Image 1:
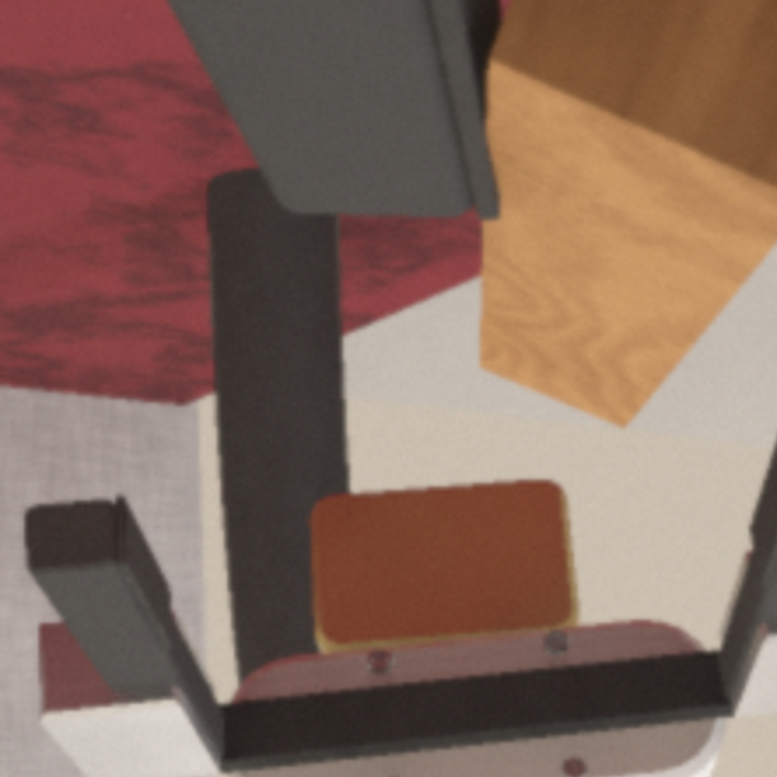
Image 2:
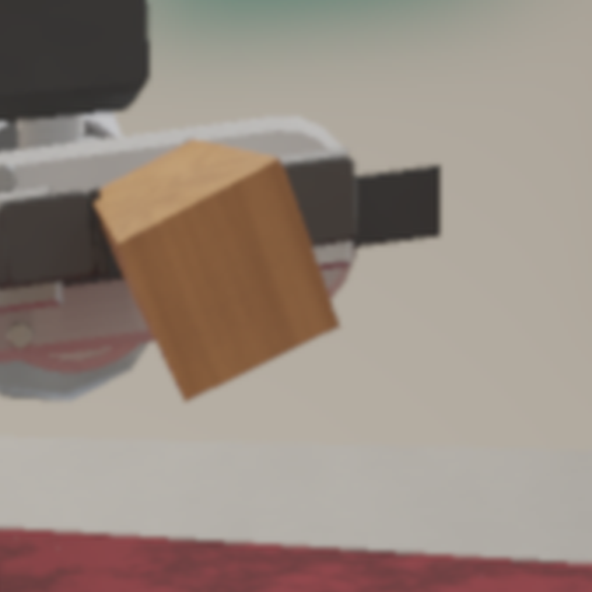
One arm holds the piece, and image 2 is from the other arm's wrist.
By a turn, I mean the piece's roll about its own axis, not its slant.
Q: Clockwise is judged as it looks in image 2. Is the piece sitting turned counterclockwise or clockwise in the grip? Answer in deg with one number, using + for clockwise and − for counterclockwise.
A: -20
